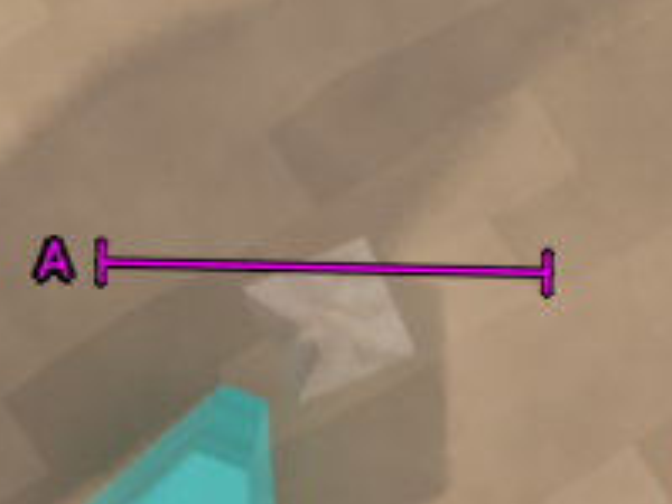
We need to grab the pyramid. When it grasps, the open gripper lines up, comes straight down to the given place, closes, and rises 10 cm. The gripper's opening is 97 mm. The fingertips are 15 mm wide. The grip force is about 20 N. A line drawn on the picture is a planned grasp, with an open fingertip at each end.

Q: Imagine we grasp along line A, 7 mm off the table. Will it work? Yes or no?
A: No
